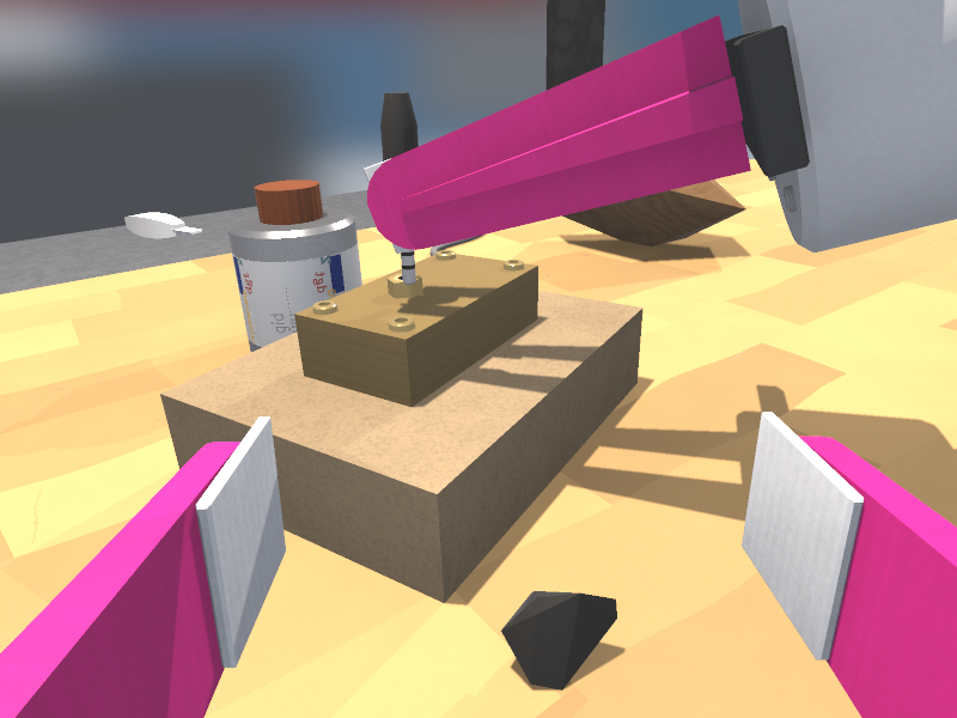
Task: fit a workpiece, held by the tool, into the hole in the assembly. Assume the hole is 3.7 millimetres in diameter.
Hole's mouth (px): (404, 277)
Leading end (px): (409, 283)
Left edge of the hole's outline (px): (397, 278)
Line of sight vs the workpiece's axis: 73°
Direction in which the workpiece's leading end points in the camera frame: [0.02, 0.91, 0.41]
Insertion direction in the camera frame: [0.03, 0.91, 0.41]
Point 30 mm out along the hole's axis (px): (395, 163)
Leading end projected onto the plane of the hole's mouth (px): (409, 286)

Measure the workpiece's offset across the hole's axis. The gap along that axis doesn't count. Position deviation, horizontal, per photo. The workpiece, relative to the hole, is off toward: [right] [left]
Right

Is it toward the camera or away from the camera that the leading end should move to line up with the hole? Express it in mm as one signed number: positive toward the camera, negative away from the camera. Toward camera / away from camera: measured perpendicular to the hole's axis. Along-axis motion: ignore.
-7.6

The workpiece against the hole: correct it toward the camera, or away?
away
